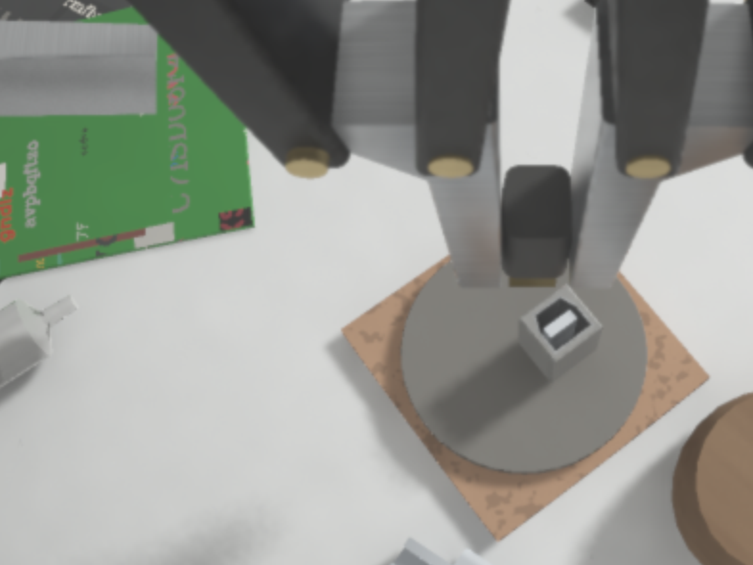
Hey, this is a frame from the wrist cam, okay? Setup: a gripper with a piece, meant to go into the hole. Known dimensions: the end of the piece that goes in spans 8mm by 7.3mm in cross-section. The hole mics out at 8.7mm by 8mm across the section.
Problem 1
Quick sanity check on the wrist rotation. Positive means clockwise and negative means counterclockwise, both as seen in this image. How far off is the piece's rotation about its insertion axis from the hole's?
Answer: 37°
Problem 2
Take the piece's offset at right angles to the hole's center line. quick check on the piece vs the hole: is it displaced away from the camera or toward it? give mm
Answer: away from the camera, 1.8 mm
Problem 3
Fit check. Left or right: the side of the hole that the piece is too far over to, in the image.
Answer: Left
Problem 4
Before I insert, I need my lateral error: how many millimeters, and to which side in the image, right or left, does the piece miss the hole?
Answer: 6.1 mm, left
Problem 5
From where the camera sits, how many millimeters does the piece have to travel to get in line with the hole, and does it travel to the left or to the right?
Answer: 6.1 mm, to the right
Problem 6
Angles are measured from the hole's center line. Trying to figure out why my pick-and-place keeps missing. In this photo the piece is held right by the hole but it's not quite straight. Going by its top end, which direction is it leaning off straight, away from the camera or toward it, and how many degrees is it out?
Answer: Toward the camera, 4°
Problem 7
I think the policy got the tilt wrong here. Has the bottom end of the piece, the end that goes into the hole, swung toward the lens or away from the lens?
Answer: away
